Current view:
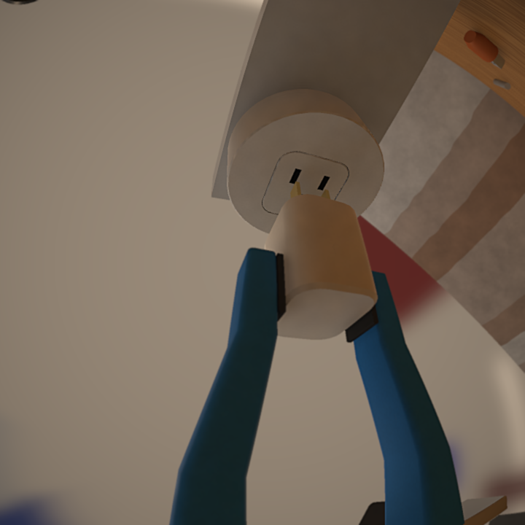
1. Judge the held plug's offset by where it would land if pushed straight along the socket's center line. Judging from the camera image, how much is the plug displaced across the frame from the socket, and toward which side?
1.3 mm toward the left
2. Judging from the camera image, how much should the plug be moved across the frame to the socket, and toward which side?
1.3 mm toward the right
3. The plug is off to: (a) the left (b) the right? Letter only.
a
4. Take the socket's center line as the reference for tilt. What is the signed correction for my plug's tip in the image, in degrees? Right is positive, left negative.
-4°
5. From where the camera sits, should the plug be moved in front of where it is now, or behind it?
in front
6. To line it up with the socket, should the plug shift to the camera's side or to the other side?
the camera's side
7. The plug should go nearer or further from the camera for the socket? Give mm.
Nearer, 2.9 mm.
